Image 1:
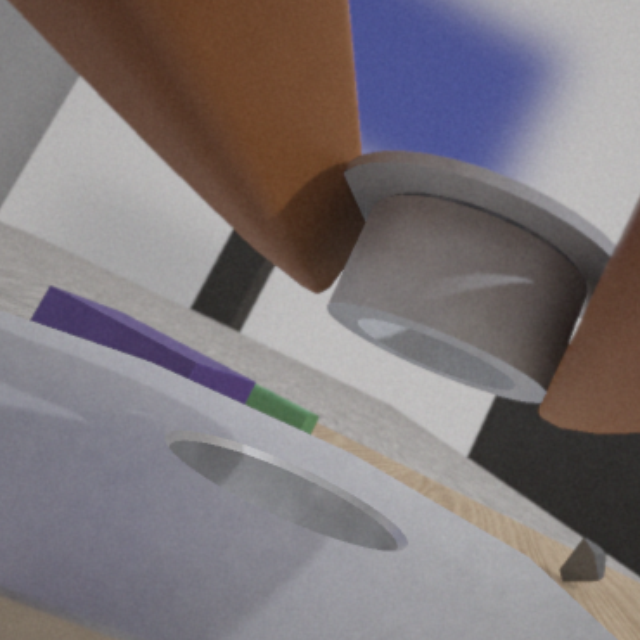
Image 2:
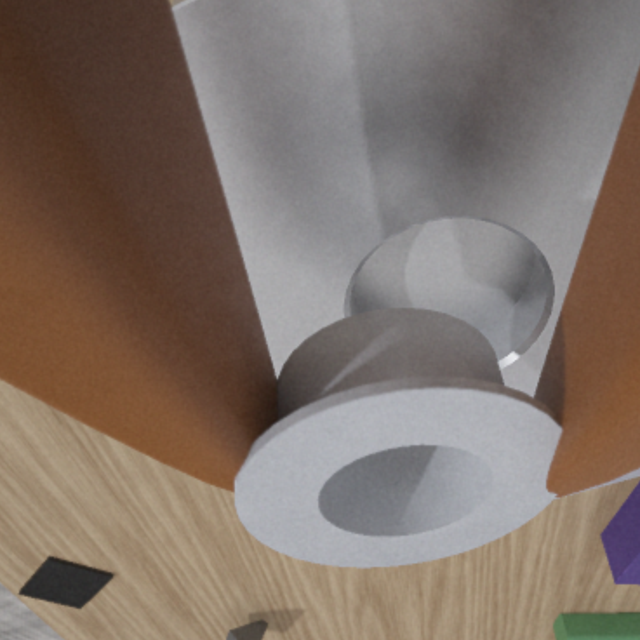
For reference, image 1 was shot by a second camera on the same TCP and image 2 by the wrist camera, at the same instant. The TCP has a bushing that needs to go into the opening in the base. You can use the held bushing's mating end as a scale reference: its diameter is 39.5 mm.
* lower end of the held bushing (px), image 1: (436, 355)
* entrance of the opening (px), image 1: (290, 487)
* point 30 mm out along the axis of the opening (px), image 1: (366, 334)
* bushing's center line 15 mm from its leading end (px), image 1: (469, 276)
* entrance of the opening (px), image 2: (449, 310)
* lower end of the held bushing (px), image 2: (389, 389)
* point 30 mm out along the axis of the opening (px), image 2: (467, 412)
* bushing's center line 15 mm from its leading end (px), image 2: (400, 459)
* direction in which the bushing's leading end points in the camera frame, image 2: [-0.14, -0.82, 0.55]
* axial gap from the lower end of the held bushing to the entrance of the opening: 31.2 mm
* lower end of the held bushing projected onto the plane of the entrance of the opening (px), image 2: (380, 281)
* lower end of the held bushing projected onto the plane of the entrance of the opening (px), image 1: (351, 531)

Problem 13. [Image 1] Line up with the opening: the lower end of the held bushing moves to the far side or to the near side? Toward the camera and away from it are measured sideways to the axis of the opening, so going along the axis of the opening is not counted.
far side

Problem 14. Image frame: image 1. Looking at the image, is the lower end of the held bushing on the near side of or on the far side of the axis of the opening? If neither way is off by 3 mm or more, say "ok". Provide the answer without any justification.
near side

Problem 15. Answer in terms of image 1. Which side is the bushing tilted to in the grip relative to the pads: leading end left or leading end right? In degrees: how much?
right, 7.4 degrees

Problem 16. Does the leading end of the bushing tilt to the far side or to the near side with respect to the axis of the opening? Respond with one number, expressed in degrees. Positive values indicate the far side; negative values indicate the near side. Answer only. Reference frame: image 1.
-5.8

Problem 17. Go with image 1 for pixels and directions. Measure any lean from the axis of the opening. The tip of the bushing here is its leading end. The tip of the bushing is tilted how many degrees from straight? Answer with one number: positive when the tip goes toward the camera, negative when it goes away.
+5.8°

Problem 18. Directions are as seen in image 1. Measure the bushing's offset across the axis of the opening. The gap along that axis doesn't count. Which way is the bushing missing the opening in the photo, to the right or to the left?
It's missing it to the right.

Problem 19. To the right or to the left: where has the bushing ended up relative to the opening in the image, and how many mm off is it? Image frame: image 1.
To the right, 12.5 mm

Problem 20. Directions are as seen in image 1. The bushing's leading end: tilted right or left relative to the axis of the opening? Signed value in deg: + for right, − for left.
2.6

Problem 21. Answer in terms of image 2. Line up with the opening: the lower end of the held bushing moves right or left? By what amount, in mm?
right, 13.7 mm

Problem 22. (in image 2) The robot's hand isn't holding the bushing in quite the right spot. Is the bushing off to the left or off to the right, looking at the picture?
It's off to the left.
